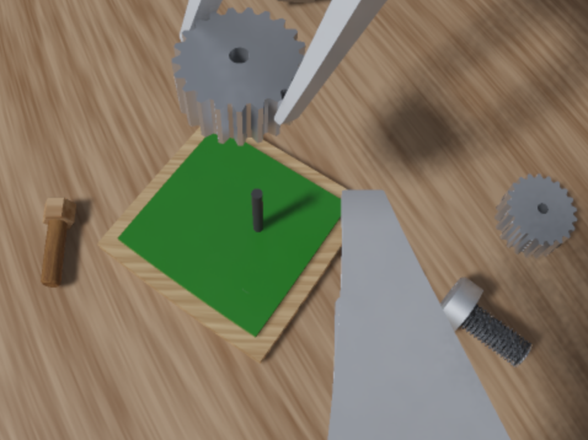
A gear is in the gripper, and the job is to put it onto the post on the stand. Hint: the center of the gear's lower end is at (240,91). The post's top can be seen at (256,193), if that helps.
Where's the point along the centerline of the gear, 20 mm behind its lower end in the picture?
(239,56)
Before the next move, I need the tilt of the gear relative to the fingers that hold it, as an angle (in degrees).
34.0°
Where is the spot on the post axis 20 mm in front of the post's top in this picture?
(256,173)
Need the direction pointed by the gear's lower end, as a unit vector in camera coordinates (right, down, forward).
[-0.06, 0.50, 0.86]
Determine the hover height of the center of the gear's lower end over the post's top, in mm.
72.9 mm
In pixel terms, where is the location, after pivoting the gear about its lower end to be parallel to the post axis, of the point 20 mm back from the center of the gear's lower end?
(238,56)
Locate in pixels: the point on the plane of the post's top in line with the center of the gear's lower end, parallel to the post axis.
(246,184)
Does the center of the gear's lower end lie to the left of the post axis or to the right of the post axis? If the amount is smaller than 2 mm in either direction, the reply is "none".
Left
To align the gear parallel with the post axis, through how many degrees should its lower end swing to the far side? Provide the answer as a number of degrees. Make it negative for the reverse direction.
-1.0
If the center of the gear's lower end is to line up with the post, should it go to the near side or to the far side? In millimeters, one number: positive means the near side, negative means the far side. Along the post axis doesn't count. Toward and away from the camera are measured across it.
5.2
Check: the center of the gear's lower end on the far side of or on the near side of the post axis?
Far side
